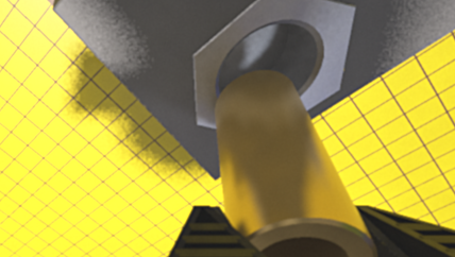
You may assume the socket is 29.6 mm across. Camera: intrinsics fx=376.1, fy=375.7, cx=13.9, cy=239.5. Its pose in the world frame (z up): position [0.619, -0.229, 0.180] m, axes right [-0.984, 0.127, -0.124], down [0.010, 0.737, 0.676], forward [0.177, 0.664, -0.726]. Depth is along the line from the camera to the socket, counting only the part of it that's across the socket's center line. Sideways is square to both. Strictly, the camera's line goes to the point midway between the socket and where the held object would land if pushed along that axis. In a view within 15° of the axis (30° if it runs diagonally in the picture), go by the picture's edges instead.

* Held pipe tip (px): (253, 105)
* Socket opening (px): (267, 72)
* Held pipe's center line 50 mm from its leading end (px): (274, 181)
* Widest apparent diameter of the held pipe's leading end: 85 px
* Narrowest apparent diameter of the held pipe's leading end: 63 px
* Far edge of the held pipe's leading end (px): (274, 129)
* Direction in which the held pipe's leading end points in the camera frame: [0.33, -0.65, 0.69]
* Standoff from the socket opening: 2.7 mm
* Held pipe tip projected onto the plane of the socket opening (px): (251, 102)
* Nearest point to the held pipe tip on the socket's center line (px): (270, 75)
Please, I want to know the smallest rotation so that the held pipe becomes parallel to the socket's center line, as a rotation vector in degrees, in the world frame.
[-1, -12, 0]
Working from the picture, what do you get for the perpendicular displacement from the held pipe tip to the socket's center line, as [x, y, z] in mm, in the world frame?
[-2.3, -10.3, 0.0]
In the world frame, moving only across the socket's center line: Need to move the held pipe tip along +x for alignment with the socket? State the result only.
No
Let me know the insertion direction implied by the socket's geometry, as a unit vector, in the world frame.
[0.00, 0.00, -1.00]
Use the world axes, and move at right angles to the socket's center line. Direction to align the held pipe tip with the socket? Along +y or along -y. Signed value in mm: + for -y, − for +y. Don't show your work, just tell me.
10.3
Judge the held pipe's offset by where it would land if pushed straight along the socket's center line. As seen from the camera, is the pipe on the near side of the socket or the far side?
far
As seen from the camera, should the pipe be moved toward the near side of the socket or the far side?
near
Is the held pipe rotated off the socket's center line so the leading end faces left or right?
Right
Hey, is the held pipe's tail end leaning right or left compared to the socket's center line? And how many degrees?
Left, 7 deg
